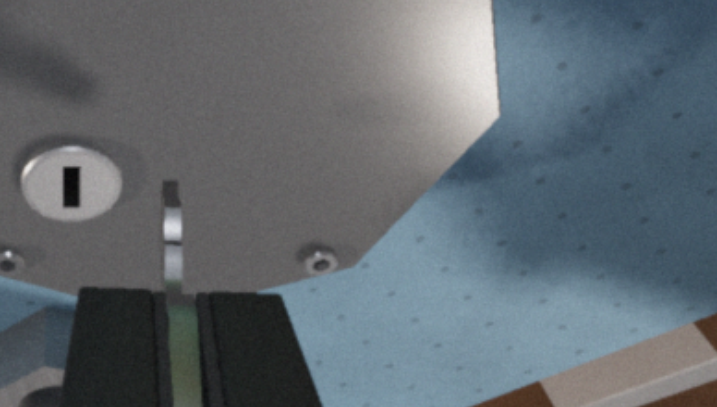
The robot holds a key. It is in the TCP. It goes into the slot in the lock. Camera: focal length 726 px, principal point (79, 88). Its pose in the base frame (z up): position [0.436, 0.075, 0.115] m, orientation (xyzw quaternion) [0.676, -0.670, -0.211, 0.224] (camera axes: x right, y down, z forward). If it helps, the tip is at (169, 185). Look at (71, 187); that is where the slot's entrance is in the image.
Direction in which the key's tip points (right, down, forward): [0.06, -0.72, 0.69]
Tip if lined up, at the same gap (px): (71, 234)

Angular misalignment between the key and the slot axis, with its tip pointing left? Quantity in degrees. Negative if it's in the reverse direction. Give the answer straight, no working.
-5.3

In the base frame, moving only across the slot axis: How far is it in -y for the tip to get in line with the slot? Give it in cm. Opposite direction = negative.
-1.44

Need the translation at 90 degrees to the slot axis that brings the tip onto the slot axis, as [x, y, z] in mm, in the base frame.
[-10.5, 14.4, 0.0]

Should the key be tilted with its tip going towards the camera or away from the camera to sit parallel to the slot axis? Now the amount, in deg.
Away, 10.2°

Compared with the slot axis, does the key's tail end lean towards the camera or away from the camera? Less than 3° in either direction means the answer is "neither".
Away

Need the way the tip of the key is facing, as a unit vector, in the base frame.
[0.19, -0.07, -0.98]

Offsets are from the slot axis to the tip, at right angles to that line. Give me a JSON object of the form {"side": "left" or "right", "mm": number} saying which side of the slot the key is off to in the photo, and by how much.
{"side": "right", "mm": 15.4}
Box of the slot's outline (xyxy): [62, 166, 80, 207]

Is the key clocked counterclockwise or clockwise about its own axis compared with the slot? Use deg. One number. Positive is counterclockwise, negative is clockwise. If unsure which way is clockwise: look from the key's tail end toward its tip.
0.5
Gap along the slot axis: 1.07 cm
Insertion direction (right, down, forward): [-0.01, -0.59, 0.81]
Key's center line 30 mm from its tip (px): (175, 390)

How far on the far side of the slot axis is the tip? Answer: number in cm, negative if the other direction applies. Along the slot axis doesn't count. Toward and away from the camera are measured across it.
-0.89

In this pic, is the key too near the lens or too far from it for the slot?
Too near

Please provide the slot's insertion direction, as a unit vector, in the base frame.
[0.00, 0.00, -1.00]
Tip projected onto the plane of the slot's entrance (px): (161, 139)
